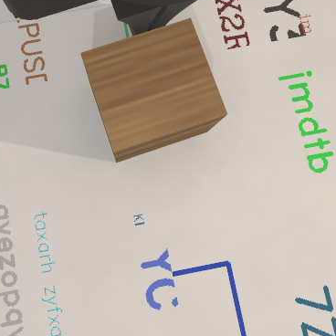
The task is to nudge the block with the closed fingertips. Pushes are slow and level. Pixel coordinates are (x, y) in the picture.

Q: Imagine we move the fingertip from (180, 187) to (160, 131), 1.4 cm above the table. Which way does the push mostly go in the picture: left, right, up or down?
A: up

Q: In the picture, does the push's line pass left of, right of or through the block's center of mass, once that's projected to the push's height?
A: Through it

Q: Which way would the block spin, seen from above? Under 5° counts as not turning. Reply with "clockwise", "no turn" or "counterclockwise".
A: no turn
